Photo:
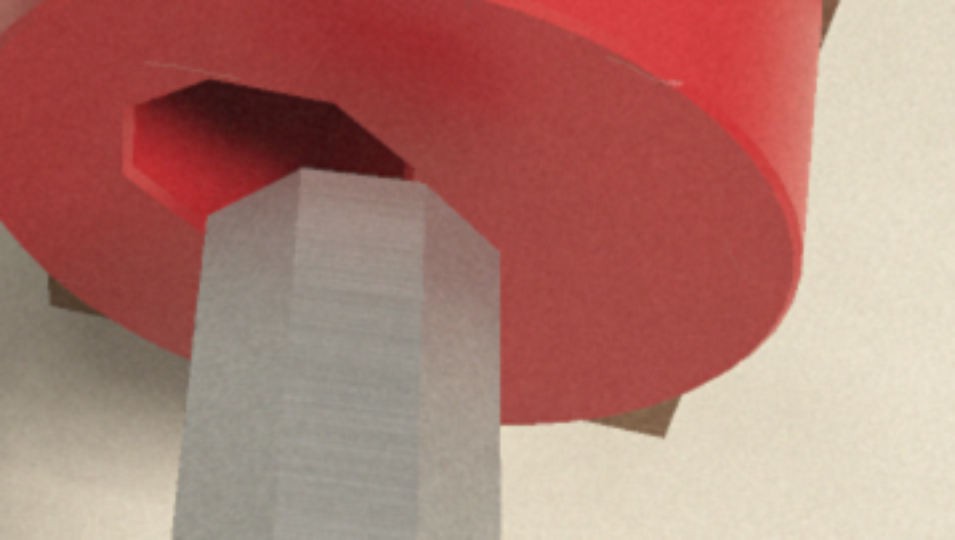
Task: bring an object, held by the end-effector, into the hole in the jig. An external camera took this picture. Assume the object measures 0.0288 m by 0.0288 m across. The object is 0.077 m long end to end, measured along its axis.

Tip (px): [346, 263]
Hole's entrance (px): [264, 171]
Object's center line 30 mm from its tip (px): [332, 514]
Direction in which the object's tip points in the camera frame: [0.13, -0.66, 0.74]
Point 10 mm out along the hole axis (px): [245, 251]
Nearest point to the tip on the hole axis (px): [239, 275]
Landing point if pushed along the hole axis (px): [368, 157]
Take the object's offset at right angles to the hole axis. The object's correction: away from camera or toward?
Away from the camera.
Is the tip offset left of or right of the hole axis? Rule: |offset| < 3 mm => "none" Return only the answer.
Right
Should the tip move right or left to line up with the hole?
Left
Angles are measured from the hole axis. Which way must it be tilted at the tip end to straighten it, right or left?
right
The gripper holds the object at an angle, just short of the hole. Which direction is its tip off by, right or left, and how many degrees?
Left, 6 degrees
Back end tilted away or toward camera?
toward
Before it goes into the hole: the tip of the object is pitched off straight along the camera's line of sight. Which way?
Away from the lens
